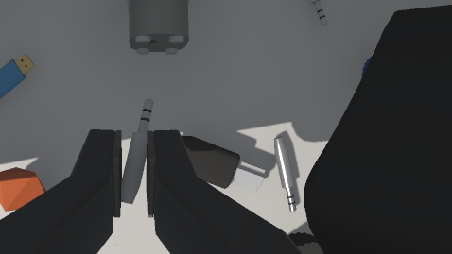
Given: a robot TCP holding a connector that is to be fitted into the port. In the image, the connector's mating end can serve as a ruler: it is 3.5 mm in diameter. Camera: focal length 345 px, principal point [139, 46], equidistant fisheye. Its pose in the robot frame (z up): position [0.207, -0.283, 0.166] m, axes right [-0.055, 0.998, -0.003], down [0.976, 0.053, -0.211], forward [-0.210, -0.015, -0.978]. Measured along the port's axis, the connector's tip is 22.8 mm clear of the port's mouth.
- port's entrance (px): [148, 41]
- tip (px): [149, 100]
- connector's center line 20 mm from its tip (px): [138, 150]
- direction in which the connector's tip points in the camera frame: [0.21, -0.85, 0.48]
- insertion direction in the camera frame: [0.00, -0.98, 0.21]
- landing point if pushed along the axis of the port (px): [149, 42]
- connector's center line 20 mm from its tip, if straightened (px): [149, 152]
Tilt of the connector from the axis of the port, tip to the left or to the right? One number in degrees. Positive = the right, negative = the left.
+11.4
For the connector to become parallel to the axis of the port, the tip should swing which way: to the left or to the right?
left
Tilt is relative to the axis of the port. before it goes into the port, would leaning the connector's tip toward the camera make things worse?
no
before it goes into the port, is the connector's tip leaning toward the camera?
no
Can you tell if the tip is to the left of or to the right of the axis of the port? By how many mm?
0 mm
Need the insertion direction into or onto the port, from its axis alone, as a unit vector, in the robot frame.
[-1.00, -0.05, 0.00]
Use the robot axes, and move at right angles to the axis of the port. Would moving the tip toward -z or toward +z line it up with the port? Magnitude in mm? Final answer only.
1 mm +z
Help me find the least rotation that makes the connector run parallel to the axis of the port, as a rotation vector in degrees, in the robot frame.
[-1, 17, 12]
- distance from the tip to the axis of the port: 1 mm
